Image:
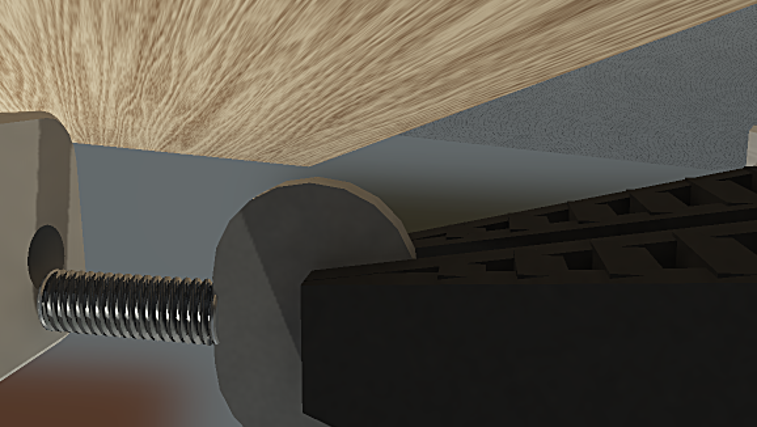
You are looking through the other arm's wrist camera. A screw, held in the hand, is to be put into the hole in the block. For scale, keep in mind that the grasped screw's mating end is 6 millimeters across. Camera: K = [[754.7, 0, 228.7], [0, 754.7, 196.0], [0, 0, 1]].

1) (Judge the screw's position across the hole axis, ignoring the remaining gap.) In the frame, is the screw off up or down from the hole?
down
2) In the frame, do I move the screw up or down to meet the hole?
up
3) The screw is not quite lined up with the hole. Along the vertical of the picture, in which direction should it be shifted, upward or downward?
Upward
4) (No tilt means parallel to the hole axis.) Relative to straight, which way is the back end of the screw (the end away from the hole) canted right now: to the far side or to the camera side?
Far side
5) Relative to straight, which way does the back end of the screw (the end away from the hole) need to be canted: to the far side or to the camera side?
Camera side
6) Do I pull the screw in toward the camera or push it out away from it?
Pull it in toward the camera, 1 mm.
